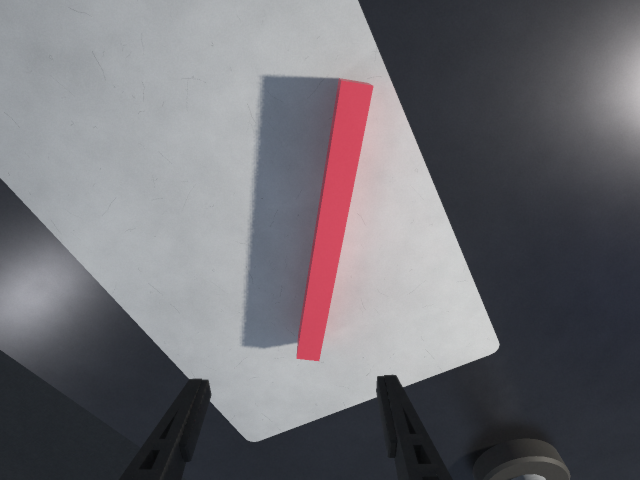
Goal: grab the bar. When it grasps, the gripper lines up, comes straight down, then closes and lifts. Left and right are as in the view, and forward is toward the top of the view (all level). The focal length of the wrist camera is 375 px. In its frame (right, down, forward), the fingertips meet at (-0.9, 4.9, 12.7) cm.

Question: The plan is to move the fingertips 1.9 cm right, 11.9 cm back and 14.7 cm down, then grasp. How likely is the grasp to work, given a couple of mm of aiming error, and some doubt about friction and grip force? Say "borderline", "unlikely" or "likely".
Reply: unlikely
